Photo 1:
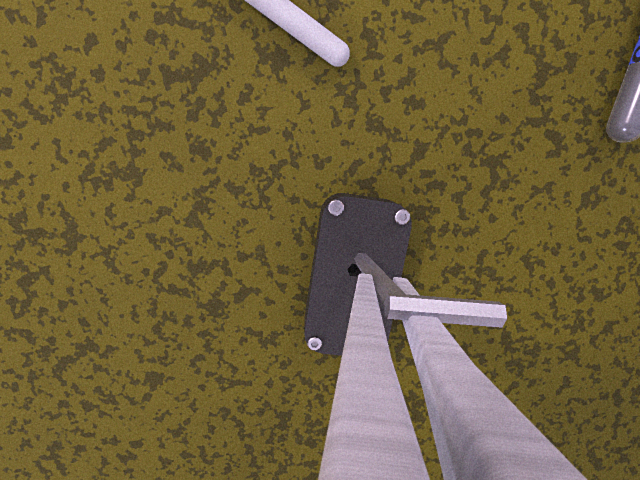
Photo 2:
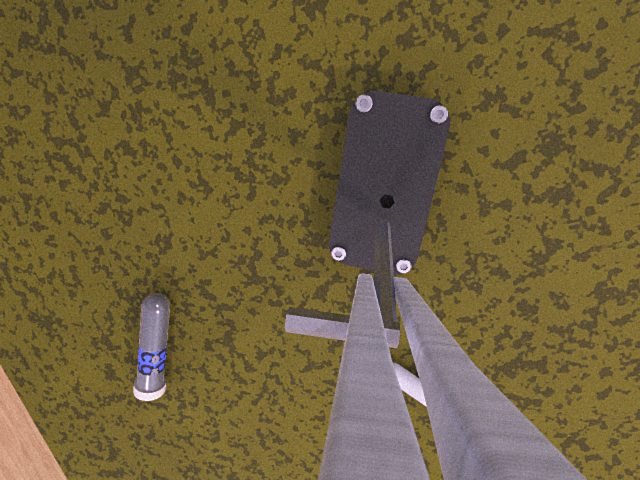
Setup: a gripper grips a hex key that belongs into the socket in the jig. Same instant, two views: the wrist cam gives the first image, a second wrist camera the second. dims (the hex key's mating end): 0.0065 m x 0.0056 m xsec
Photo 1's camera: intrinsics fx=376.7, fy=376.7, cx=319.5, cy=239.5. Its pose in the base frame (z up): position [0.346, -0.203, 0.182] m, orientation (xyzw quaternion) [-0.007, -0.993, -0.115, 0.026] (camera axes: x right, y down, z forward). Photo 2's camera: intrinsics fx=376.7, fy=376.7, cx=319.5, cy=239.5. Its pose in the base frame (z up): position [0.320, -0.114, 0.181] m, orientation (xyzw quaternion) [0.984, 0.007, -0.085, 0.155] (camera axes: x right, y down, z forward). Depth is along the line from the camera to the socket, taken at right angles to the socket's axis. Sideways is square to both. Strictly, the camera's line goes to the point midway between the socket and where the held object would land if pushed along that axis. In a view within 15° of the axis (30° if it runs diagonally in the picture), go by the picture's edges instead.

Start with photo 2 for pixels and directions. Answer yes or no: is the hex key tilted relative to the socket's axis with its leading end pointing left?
yes
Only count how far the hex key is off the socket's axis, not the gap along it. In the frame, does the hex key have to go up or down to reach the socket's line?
It has to go up in the frame.
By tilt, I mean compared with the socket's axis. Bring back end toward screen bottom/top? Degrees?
Toward screen top, 7°
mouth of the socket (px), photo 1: (354, 270)
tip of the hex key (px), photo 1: (361, 259)
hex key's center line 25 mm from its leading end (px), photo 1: (370, 270)
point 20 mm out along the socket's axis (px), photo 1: (361, 285)
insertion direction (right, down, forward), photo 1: [-0.05, -0.23, 0.97]
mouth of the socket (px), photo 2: (386, 201)
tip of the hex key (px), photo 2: (382, 224)
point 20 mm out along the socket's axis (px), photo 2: (386, 212)
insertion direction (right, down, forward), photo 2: [0.17, -0.30, 0.94]
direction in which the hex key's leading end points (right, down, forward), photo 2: [0.14, -0.42, 0.90]
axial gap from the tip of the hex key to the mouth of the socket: 9.6 mm
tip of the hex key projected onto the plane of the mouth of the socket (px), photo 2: (382, 218)
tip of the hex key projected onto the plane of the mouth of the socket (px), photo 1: (357, 253)
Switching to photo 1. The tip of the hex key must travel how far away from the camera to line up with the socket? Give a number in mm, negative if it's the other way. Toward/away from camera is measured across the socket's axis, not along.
6.5
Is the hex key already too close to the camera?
Yes
